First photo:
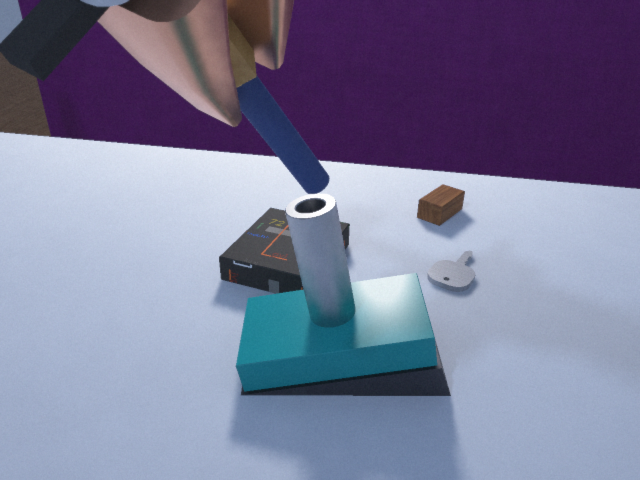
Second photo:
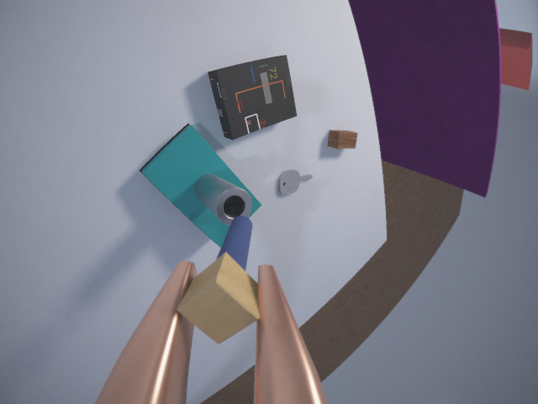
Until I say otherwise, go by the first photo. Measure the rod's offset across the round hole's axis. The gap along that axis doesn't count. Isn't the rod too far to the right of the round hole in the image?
Yes
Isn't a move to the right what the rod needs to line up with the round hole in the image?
No
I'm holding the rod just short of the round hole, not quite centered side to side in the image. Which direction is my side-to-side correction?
Leftward.
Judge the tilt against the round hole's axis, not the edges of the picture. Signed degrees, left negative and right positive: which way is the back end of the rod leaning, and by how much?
-20°
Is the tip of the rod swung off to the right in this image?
Yes.
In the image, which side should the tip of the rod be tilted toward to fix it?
Left
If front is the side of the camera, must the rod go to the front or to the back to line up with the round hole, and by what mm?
To the back, 6.1 mm.
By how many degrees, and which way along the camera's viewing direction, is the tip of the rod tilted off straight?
18° away from the camera
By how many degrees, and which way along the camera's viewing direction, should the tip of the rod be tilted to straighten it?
18° toward the camera
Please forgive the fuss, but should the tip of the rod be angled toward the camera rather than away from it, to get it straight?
Yes
